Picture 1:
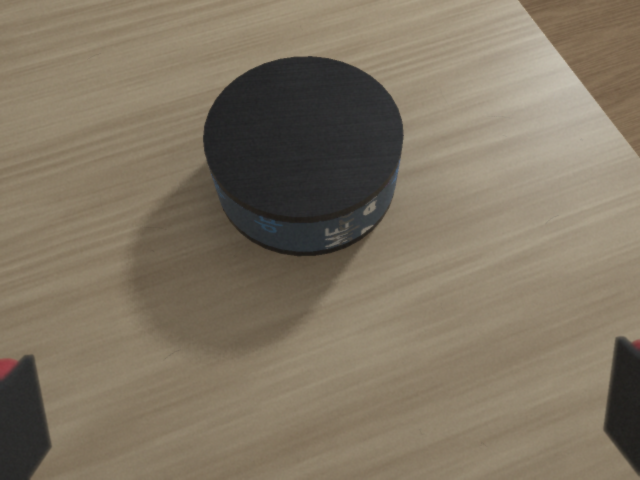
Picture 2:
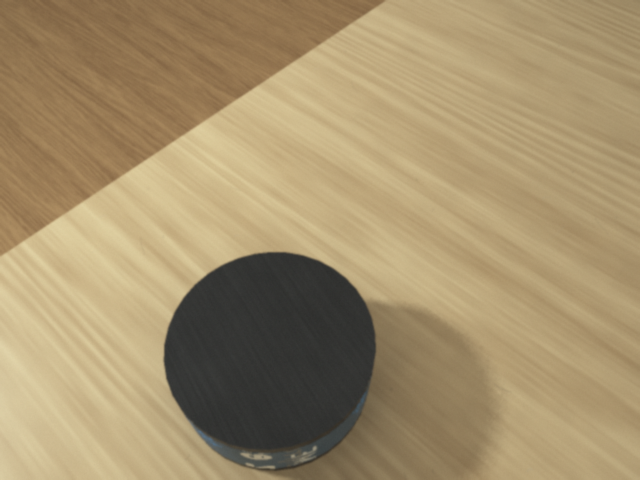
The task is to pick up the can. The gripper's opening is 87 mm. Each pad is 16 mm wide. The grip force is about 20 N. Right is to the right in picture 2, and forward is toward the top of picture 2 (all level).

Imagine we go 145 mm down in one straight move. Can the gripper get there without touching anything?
No
